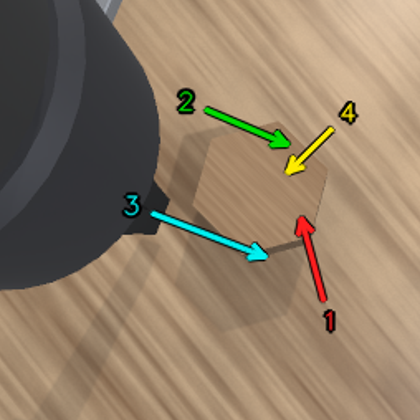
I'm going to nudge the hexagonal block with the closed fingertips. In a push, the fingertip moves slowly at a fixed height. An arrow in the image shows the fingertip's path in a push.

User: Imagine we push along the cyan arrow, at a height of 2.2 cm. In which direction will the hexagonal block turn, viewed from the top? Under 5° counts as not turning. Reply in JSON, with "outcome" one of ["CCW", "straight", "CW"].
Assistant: {"outcome": "CCW"}
